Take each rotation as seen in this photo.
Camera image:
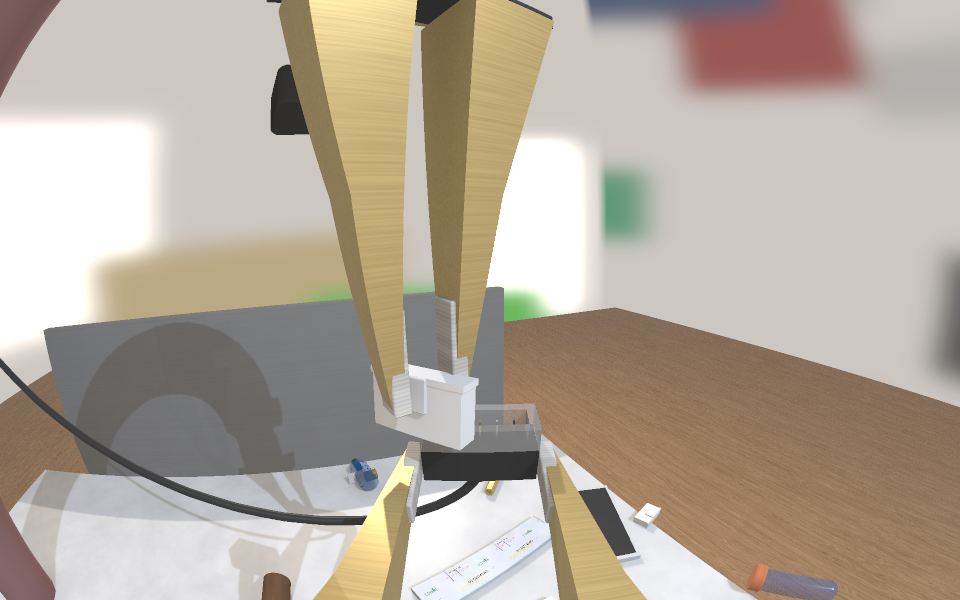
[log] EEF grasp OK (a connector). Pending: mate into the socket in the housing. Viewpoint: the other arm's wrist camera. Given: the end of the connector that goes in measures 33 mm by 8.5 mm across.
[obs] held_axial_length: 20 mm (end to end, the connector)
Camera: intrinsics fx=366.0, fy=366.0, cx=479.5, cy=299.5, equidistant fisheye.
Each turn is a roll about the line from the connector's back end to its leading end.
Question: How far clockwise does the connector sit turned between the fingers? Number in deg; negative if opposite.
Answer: -26

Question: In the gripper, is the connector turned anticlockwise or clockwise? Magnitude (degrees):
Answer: 26° anticlockwise
